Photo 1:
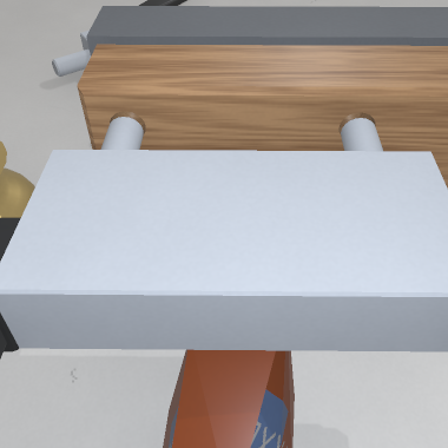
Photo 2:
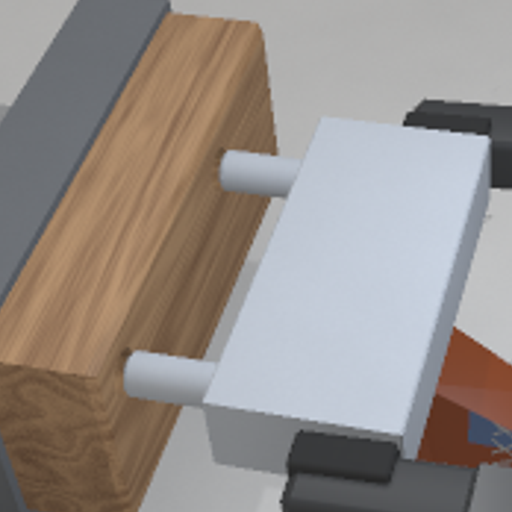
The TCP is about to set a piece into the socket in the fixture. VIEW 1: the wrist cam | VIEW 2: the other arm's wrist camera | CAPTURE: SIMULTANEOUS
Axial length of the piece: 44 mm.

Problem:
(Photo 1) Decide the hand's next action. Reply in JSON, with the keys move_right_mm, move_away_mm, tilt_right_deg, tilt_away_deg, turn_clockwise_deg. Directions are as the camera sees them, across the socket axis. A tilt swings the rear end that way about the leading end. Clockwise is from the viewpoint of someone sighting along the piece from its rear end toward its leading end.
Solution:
{"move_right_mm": 0.0, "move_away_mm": 0.0, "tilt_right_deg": 0, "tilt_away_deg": 0, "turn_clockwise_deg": 0}
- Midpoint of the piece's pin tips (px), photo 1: [242, 129]
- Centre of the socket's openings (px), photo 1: [242, 126]
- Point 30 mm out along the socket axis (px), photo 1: [241, 239]
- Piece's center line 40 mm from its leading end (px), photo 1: [240, 298]
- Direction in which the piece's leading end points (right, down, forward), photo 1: [0.01, -0.65, 0.76]
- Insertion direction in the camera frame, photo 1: [0.01, -0.65, 0.76]
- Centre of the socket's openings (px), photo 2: [174, 264]
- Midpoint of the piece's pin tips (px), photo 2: [180, 265]
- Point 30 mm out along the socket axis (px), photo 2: [356, 290]
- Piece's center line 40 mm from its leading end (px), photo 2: [425, 300]
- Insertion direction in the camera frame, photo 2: [-0.97, -0.14, 0.21]
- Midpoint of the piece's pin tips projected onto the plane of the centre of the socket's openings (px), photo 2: [174, 264]
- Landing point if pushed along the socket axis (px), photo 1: [242, 127]
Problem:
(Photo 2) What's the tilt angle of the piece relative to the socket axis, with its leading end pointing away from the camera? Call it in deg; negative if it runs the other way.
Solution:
0.0
